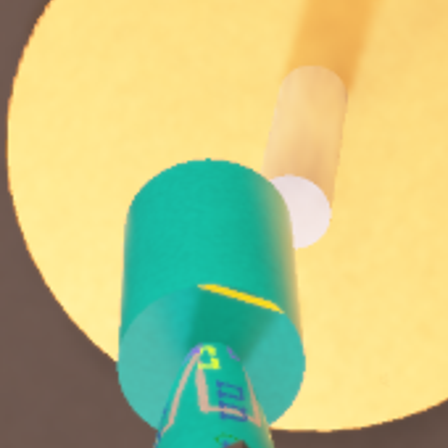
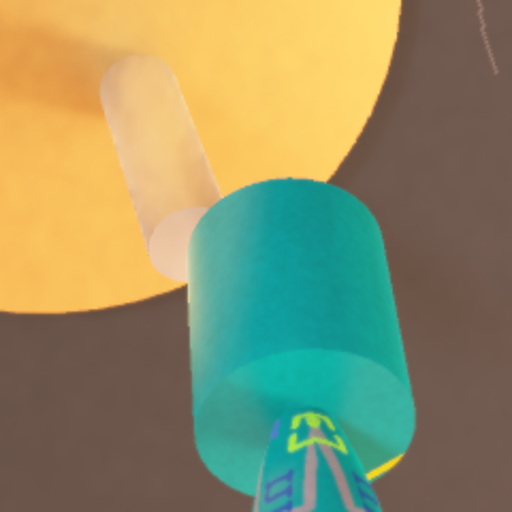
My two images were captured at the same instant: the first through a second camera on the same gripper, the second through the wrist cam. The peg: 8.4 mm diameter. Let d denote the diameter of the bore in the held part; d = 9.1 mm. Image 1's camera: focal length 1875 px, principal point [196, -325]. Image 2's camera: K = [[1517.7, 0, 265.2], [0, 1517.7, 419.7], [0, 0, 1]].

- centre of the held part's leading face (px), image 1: [208, 230]
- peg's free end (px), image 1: [291, 212]
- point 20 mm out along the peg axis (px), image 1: [272, 310]
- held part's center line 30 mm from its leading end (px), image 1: [213, 432]
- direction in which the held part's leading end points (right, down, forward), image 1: [-0.01, -0.30, 0.95]
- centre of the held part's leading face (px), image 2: [284, 255]
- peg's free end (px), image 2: [192, 245]
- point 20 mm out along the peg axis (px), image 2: [239, 379]
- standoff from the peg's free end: 10.5 mm
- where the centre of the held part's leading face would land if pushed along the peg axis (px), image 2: [257, 190]
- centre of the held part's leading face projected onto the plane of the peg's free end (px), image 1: [221, 183]
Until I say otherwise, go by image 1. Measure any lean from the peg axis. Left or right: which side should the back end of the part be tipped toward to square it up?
Left
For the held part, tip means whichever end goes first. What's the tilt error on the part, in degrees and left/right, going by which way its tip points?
10° left
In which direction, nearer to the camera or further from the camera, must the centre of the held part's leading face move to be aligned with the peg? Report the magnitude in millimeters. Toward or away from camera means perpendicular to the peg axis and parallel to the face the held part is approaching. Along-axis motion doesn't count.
further, 1.2 mm
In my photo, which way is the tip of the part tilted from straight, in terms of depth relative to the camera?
Toward the camera
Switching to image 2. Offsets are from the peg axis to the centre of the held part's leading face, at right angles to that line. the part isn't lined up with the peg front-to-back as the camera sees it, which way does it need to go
back, away from the camera
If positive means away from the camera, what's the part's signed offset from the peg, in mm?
-3.1 mm
